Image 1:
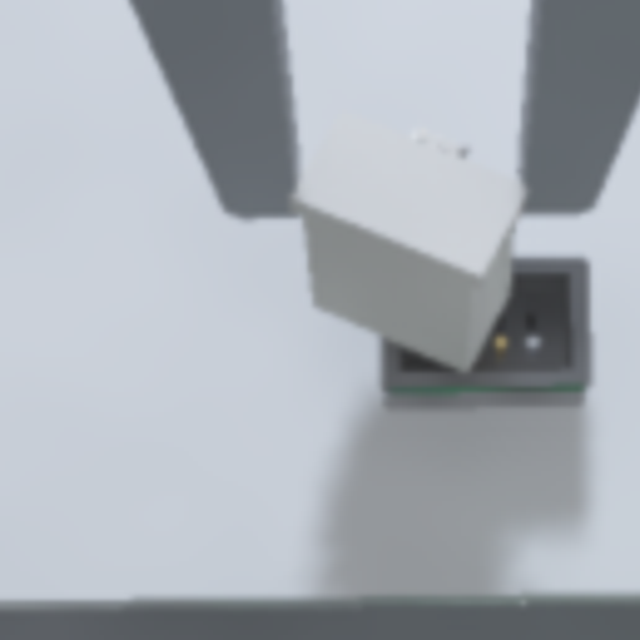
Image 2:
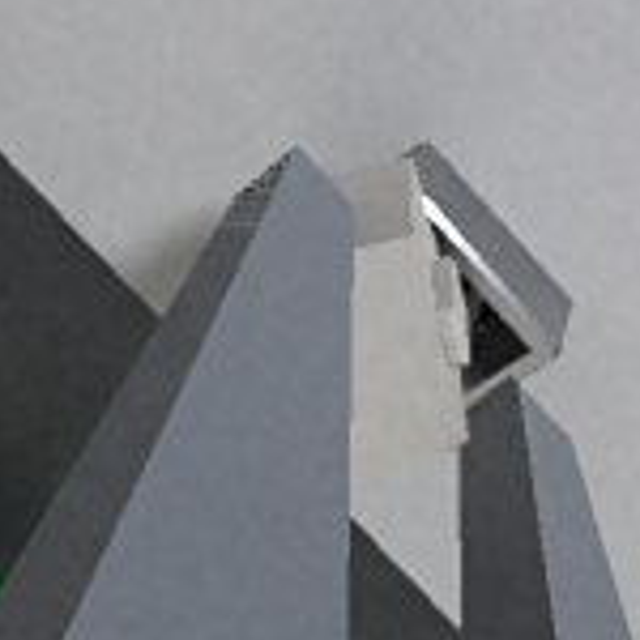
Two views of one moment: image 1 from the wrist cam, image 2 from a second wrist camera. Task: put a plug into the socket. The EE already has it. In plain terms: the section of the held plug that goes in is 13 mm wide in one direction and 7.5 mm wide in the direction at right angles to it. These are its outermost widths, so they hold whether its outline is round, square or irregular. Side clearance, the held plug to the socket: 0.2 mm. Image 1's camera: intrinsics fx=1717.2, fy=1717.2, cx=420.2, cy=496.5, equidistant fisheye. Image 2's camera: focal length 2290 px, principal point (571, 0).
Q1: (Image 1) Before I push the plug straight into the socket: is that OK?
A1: Not yet. Swing the plug's back end 14° toward the bottom of the picture, pivoting on its leading end. Twist it 26° counterclockwise, as seen from its back end. Move the plug 5.7 mm right and 1.2 mm toward the bottom of the picture. Then guide it straight in.
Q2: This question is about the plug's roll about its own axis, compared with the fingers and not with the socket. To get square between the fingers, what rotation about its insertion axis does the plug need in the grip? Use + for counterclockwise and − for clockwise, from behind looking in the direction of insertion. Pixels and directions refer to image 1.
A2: 26°
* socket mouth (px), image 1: (485, 322)
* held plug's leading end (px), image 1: (411, 302)
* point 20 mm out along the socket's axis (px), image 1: (492, 251)
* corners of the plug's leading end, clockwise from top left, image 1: (357, 232), (508, 296), (467, 374), (313, 308)
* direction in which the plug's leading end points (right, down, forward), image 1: [0.00, 0.37, 0.93]
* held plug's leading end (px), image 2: (381, 255)
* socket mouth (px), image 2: (427, 310)
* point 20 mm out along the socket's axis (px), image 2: (365, 485)
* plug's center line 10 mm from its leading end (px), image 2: (379, 317)
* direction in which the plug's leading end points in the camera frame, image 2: [-0.07, -0.28, 0.96]
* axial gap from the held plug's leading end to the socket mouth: 1.8 mm
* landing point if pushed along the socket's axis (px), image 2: (387, 242)
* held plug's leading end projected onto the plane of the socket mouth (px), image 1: (411, 307)
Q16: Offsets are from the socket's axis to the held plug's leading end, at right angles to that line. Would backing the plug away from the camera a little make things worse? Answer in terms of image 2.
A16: No
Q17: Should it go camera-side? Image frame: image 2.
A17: No.
